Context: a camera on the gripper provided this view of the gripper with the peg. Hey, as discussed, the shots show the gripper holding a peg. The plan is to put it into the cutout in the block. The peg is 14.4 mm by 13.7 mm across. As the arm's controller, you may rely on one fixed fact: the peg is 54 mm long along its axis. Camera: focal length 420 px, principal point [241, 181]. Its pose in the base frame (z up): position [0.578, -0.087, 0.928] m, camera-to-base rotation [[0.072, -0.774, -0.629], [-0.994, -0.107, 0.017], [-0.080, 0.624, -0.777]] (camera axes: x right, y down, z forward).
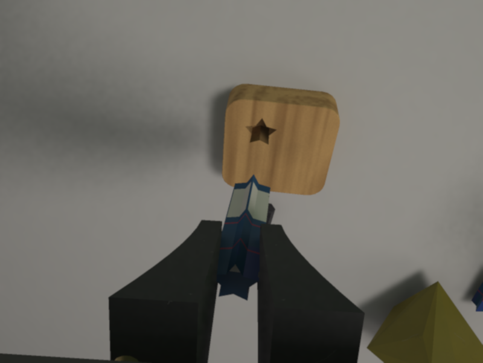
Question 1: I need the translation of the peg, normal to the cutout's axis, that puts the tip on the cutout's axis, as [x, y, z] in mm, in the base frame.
[-0.6, -1.4, 0.0]

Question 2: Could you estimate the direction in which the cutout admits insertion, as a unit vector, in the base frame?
[0.00, 0.00, -1.00]

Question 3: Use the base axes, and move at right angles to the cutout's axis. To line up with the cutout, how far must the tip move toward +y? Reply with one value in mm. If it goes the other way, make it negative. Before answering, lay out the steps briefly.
Move to the right ≈ 1.3 mm, along [0.02, -1.00, 0.00]
Move away from the viewer ≈ 0.7 mm, along [-1.00, -0.02, 0.00]
y: 1.3 × -1.0 + 0.7 × -0.02 = -1.3 mm
Answer: -1.3

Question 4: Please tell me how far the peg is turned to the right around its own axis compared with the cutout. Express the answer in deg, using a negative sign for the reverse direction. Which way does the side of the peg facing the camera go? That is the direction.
-2

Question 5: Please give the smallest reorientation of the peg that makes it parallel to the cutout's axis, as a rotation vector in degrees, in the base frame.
[3, -8, 0]

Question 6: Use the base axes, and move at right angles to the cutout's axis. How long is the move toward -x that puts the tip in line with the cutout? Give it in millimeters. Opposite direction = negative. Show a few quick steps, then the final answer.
Move to the right ≈ 1.3 mm, along [0.02, -1.00, 0.00]
Move away from the viewer ≈ 0.7 mm, along [-1.00, -0.02, 0.00]
x: 1.3 × 0.02 + 0.7 × -1.0 = -0.7 mm
Answer: 0.7

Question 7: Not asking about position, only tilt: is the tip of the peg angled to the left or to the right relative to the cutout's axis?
Right

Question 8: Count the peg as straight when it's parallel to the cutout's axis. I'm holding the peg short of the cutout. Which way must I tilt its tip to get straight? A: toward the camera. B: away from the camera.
A

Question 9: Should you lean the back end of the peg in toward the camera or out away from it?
away

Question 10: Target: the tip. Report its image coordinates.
[252, 190]

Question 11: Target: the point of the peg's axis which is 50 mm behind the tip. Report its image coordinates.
[235, 275]

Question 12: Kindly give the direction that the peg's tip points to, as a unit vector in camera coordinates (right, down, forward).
[0.12, -0.50, 0.86]

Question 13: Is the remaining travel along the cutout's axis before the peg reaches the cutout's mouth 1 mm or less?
No

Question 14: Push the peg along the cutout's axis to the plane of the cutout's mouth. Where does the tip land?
[257, 131]
